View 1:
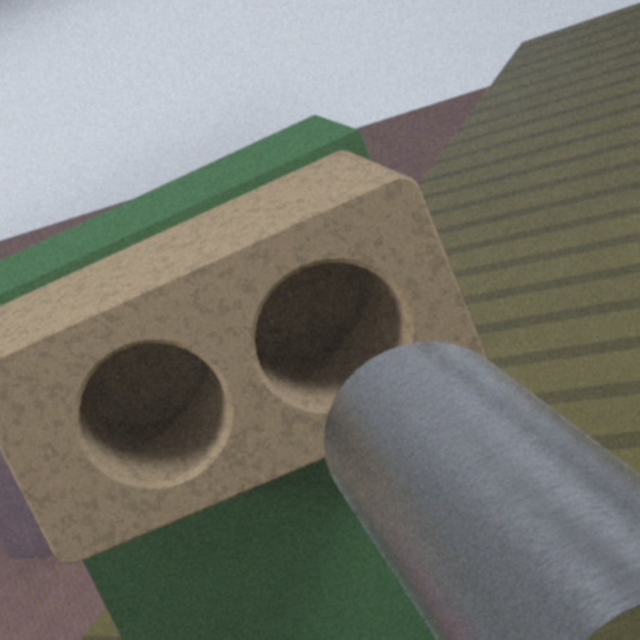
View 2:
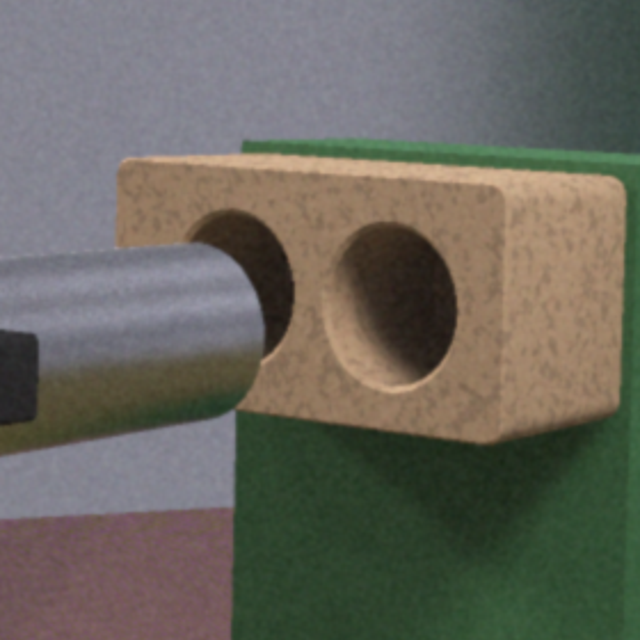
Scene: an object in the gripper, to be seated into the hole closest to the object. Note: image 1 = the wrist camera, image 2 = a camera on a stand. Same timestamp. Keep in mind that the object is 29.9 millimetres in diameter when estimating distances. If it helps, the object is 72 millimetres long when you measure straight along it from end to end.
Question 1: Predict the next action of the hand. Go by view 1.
It's lined up and straight, so push it straight in.
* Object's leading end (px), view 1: [422, 435]
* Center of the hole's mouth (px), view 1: [331, 337]
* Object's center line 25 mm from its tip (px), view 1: [488, 506]
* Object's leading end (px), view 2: [195, 331]
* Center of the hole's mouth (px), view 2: [389, 307]
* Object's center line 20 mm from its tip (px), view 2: [108, 342]
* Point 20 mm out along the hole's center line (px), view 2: [320, 315]
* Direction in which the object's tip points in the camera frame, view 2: [0.49, -0.03, 0.87]
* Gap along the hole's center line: 52 mm
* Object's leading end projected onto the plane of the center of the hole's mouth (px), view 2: [388, 306]
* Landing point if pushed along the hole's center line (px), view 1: [331, 337]
